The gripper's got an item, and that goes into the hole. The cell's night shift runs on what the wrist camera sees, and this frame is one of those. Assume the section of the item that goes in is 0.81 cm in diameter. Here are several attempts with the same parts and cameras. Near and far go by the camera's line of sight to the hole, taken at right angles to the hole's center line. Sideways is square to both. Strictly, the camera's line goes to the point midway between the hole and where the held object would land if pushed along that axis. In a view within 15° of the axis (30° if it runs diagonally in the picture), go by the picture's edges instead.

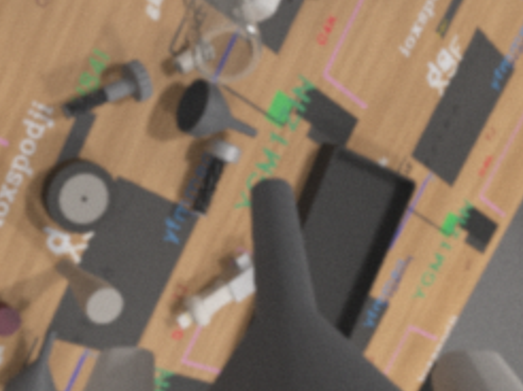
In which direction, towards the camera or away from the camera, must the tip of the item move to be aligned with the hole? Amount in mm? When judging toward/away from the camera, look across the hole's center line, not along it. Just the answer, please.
Towards, 1 mm
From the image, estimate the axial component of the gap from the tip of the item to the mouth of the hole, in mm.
34 mm

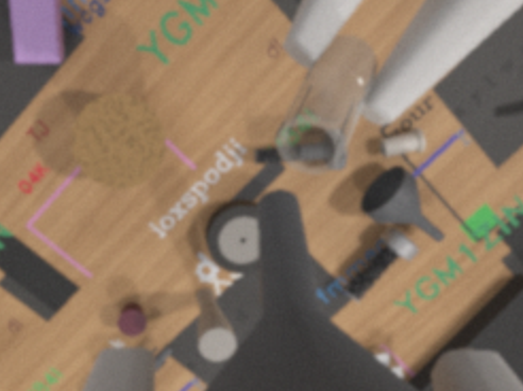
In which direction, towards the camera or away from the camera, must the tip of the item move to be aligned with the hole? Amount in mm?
Away, 4 mm
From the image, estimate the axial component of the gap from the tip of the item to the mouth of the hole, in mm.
21 mm

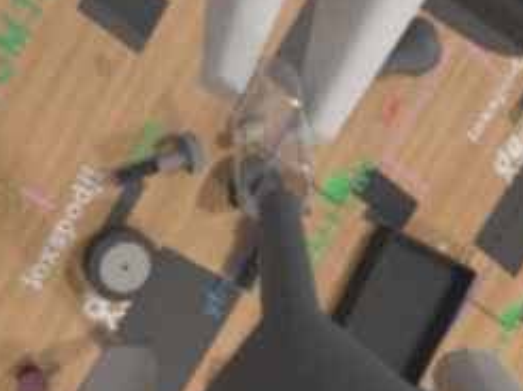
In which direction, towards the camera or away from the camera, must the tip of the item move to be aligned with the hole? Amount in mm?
0 mm
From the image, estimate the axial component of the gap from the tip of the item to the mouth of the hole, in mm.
3 mm

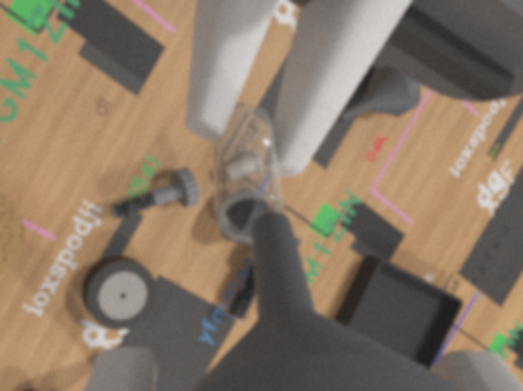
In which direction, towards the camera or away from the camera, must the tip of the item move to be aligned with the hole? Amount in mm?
Away, 9 mm
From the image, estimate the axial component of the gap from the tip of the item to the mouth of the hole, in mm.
13 mm

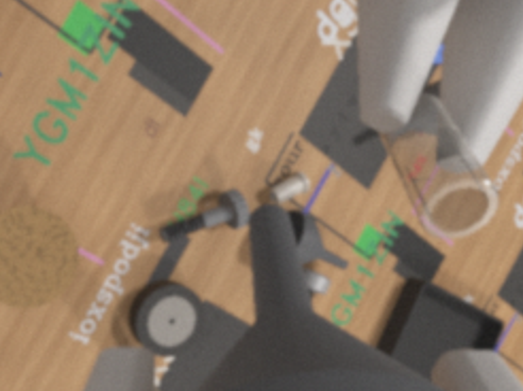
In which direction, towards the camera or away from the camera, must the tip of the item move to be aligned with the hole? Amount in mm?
Away, 16 mm
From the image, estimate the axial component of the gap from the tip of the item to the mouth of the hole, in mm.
5 mm
